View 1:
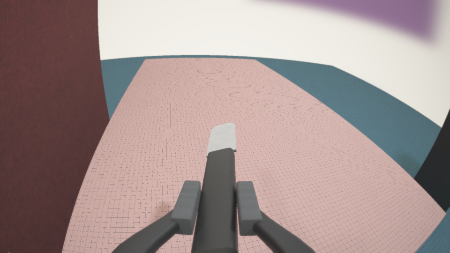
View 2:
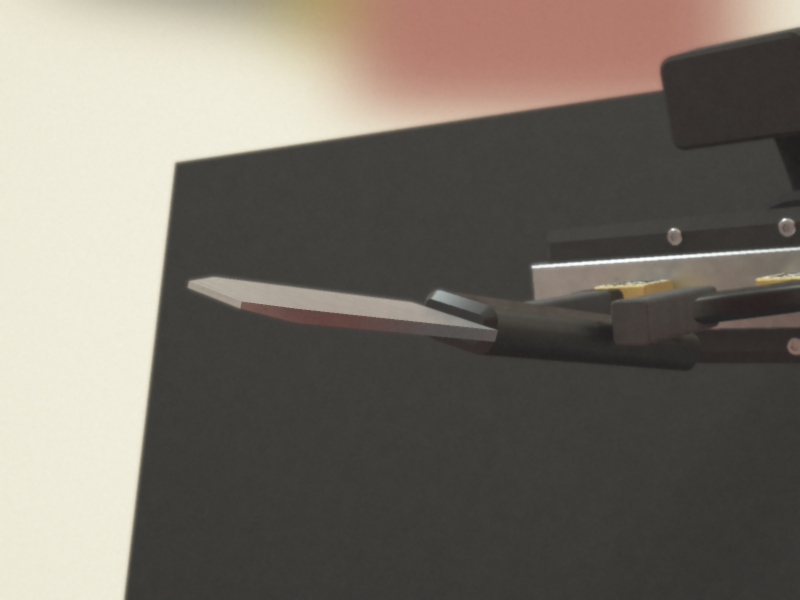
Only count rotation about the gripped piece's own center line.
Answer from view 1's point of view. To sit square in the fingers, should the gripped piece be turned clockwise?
Yes
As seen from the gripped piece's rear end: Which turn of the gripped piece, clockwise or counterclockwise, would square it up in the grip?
Clockwise
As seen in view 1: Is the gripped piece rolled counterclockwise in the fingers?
Yes
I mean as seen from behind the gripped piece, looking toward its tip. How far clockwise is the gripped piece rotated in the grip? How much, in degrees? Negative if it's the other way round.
-16
